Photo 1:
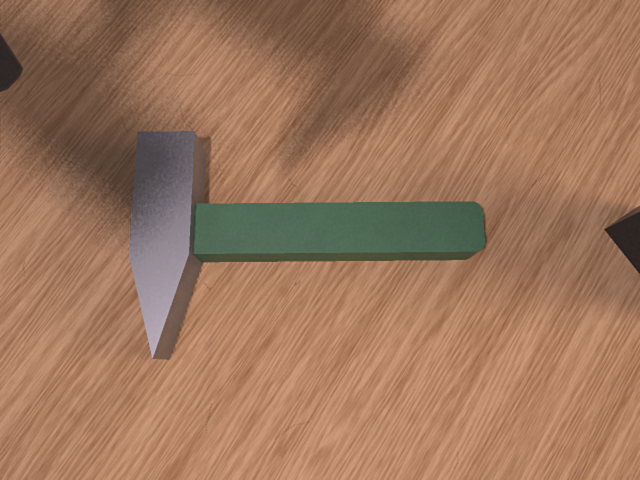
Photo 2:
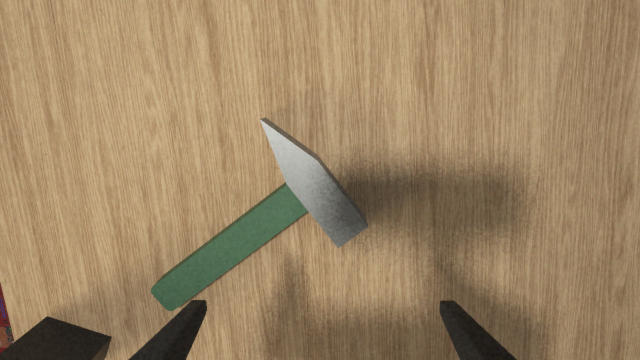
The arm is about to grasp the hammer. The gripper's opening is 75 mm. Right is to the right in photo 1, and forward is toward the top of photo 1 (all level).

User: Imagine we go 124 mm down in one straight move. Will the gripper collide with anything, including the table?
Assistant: No.
